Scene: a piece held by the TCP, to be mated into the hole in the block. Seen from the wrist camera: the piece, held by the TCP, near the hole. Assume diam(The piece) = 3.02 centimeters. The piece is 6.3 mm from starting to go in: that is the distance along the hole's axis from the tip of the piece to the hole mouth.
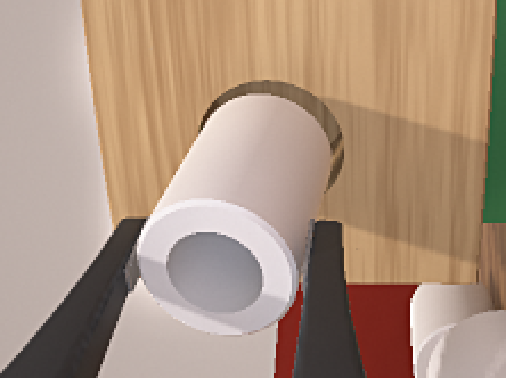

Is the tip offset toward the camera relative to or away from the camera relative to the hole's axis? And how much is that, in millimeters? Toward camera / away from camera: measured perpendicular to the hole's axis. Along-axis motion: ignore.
toward, 1.3 mm
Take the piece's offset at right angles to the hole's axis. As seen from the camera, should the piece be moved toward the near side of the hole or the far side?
far
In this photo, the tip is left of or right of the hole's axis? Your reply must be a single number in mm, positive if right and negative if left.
-0.7
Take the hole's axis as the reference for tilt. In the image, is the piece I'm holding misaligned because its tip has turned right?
Yes
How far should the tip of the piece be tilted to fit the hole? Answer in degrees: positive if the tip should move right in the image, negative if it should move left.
-4.3°
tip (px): (265, 155)
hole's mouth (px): (270, 148)
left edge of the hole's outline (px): (199, 129)
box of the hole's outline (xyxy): [197, 80, 343, 211]
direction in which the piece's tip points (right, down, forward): [0.08, -0.44, 0.89]
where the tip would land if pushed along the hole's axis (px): (268, 143)
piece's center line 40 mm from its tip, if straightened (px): (238, 257)
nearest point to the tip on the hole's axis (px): (266, 161)
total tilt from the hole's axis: 4.6°
